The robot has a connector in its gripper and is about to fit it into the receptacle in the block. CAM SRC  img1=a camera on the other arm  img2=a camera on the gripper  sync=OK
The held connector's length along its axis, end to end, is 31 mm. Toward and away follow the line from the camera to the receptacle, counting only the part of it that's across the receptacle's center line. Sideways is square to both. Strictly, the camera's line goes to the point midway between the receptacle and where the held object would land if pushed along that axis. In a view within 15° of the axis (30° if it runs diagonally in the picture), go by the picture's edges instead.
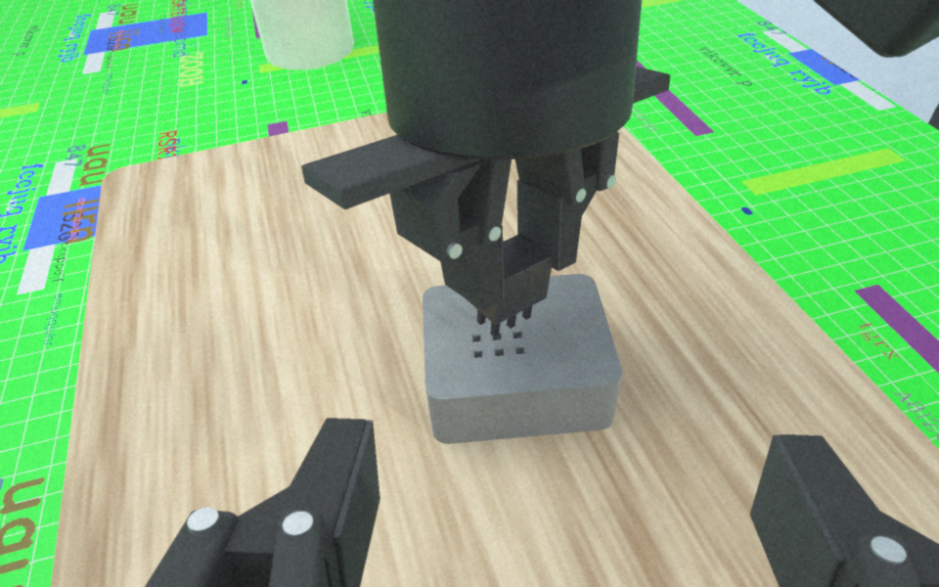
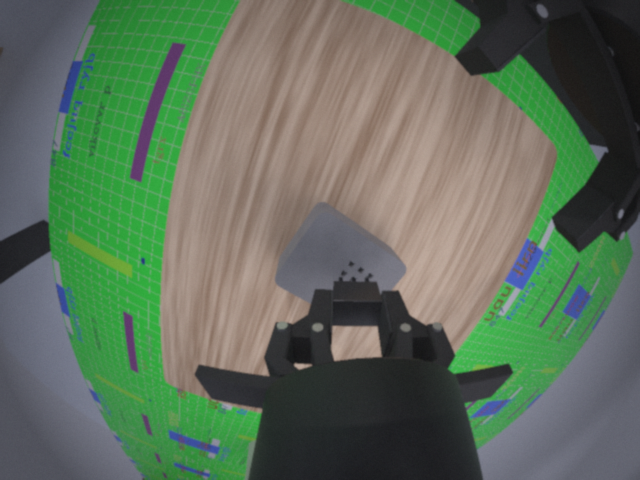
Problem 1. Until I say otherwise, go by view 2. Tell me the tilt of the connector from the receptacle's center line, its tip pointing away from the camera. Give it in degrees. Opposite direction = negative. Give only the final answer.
+3
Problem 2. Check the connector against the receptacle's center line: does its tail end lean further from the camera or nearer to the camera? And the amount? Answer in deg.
3° nearer
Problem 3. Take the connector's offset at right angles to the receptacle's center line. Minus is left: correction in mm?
4.4 mm
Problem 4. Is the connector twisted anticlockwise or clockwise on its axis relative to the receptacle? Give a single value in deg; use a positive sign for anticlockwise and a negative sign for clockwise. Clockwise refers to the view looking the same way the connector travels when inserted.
+34
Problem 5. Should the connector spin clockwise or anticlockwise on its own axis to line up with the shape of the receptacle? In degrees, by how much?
34° clockwise
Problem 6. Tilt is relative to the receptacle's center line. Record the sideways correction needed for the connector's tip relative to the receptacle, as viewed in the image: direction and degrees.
Left, 6°
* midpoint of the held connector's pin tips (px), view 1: [503, 319]
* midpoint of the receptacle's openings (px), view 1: [498, 343]
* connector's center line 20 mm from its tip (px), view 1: [508, 279]
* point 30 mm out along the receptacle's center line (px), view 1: [496, 288]
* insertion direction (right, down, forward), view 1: [0.05, 0.71, 0.71]
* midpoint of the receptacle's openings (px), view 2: [357, 275]
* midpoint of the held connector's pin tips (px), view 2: [353, 284]
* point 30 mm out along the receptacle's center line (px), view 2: [366, 300]
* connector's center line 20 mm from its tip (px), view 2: [355, 302]
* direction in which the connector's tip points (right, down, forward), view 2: [0.06, -0.34, 0.94]
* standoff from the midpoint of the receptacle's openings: 9.7 mm
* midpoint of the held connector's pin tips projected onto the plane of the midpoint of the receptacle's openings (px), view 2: [350, 277]
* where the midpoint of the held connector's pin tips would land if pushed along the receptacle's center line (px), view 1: [504, 336]
